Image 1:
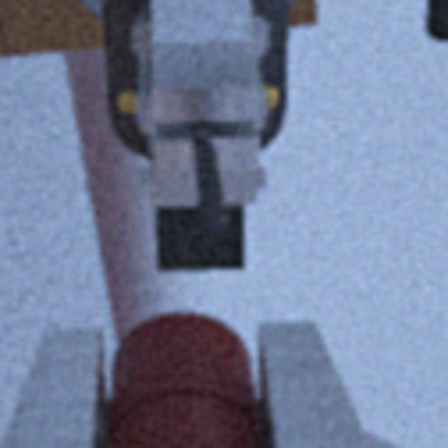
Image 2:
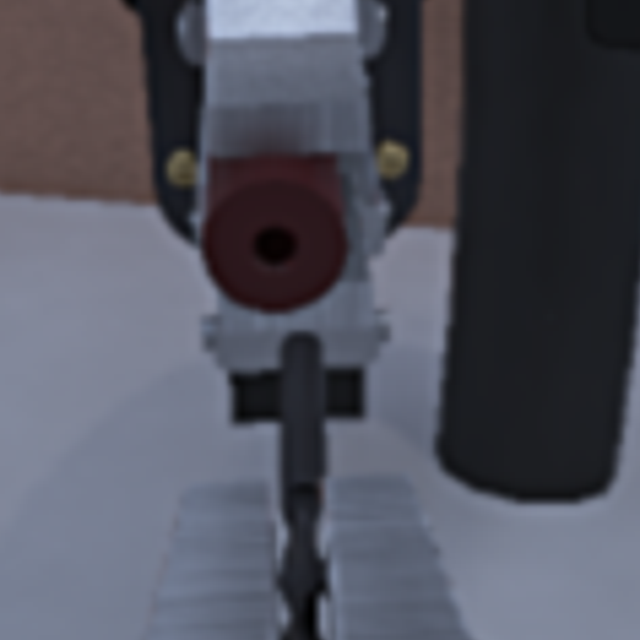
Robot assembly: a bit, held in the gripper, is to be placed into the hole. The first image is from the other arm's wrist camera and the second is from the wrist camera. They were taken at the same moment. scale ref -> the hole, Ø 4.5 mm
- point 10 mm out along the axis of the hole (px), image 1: x=180, y=320
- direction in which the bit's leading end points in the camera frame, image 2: [-0.01, -0.44, 0.90]
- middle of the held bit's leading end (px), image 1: x=213, y=223
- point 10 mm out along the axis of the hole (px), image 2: x=276, y=292
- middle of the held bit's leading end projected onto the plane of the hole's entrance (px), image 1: x=225, y=353
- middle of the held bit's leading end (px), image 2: x=301, y=346
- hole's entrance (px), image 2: x=274, y=248
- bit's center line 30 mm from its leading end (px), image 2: x=305, y=563

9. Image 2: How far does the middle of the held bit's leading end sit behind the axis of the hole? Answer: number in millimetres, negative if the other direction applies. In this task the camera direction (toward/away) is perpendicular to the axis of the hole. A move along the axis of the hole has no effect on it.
-4.7

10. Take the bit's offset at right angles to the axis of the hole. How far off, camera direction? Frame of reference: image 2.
4.7 mm too close to the camera.

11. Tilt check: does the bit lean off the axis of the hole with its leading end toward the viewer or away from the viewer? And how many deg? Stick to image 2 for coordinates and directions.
toward, 1°
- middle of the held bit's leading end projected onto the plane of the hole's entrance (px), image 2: x=293, y=205
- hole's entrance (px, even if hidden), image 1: x=181, y=371

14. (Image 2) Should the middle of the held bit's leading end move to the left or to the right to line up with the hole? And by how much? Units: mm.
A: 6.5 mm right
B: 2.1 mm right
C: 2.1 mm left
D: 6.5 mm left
C
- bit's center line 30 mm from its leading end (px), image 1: x=203, y=137

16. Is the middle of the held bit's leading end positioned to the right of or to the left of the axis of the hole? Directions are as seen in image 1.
right

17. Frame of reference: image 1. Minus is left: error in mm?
4.7 mm
